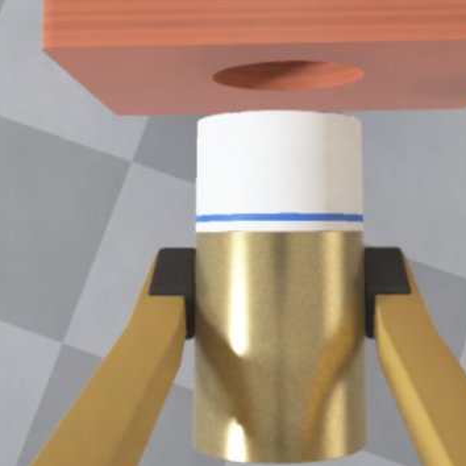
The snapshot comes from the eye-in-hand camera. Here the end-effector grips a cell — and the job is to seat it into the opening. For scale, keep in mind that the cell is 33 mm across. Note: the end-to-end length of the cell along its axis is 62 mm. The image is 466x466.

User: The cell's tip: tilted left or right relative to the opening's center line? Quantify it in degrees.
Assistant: 1.3° right

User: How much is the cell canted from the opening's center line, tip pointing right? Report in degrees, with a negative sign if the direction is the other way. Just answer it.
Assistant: 1.3

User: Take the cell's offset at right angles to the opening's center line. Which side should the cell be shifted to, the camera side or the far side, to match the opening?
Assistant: The far side, 15.3 mm.
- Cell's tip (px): (279, 121)
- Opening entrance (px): (287, 76)
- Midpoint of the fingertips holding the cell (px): (280, 271)
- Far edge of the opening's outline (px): (287, 90)
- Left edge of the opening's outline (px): (212, 78)
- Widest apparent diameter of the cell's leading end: 163 px
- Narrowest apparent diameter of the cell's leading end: 23 px
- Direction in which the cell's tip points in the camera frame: [0.00, -0.98, 0.19]
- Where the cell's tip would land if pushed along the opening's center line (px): (278, 62)
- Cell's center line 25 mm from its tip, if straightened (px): (282, 247)
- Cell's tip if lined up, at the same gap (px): (289, 131)
